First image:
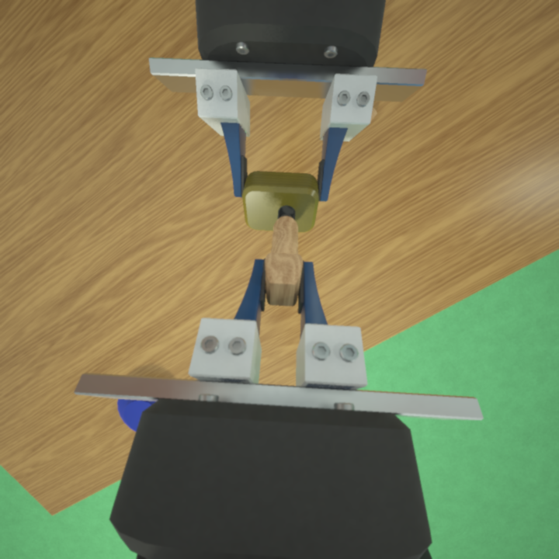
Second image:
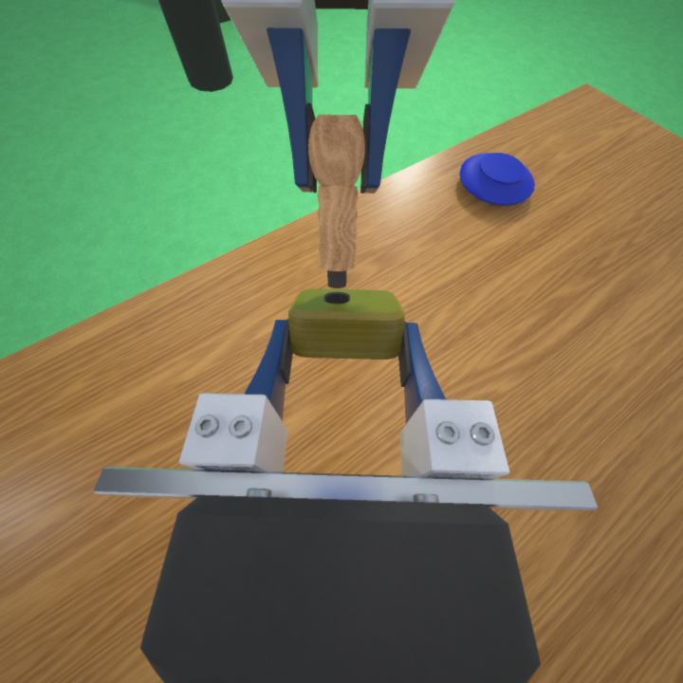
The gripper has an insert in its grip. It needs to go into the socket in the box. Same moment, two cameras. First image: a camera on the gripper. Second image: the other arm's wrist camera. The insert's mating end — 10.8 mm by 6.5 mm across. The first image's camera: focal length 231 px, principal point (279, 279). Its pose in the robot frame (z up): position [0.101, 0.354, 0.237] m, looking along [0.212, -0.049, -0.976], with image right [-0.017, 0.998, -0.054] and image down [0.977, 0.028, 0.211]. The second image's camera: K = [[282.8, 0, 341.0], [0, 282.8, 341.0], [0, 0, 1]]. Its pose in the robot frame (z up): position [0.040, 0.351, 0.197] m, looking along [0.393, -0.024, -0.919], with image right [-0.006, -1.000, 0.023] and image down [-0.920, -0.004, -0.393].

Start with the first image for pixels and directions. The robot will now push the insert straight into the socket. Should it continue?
Yes. It's lined up and straight, so slide it straight in.
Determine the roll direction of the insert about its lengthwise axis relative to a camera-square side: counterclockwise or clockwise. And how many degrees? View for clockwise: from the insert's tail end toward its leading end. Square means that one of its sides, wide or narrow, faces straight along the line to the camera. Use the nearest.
0 deg
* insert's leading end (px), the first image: (286, 222)
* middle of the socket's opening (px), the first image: (286, 216)
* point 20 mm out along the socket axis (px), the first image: (285, 242)
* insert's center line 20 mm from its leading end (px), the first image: (284, 249)
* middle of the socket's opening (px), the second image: (337, 297)
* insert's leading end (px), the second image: (337, 284)
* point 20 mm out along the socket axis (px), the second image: (337, 238)
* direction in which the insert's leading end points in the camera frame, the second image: [-0.01, 0.89, 0.46]
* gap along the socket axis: 4.9 mm
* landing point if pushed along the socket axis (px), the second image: (337, 297)
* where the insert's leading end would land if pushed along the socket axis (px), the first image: (286, 216)
